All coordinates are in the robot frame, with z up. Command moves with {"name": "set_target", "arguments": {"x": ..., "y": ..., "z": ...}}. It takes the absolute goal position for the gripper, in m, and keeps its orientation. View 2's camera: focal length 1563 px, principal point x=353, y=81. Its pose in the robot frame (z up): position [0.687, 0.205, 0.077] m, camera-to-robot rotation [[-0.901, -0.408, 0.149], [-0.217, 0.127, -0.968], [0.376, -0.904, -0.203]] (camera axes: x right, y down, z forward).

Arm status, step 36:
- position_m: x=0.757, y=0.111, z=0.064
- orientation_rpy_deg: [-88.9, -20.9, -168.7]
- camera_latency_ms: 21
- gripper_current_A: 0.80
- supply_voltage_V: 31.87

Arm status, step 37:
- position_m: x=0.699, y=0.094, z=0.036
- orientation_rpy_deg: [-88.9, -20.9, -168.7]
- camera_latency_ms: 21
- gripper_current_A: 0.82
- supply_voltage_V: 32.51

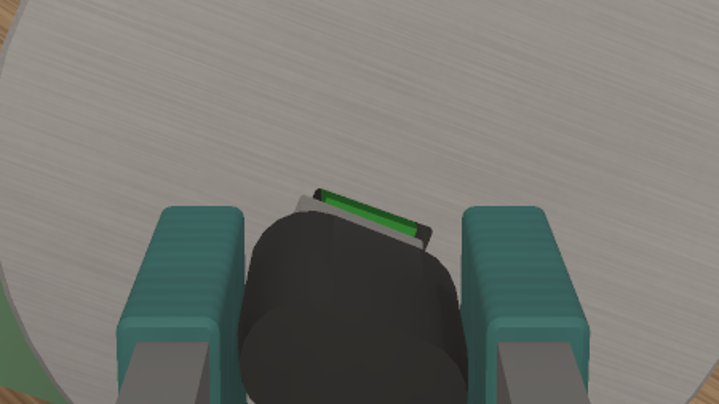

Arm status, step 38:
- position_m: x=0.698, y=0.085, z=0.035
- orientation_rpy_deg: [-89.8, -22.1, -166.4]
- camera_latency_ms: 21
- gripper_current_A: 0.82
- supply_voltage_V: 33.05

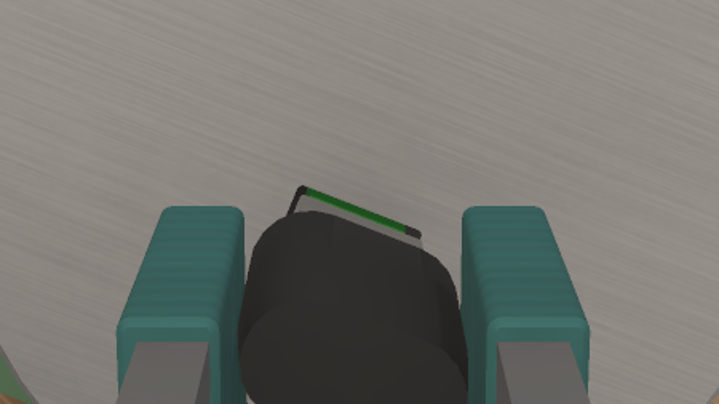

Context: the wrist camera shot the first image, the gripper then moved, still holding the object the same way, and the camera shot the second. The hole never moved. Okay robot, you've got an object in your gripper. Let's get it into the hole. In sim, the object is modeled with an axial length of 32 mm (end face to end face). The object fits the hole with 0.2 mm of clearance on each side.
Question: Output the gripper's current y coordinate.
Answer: 0.085 m

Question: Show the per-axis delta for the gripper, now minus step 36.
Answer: x=-0.059, y=-0.026, z=-0.029

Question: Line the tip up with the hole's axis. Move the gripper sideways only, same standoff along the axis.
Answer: {"name": "set_target", "arguments": {"x": 0.698, "y": 0.085, "z": 0.035}}

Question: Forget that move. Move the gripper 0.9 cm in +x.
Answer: {"name": "set_target", "arguments": {"x": 0.707, "y": 0.085, "z": 0.035}}
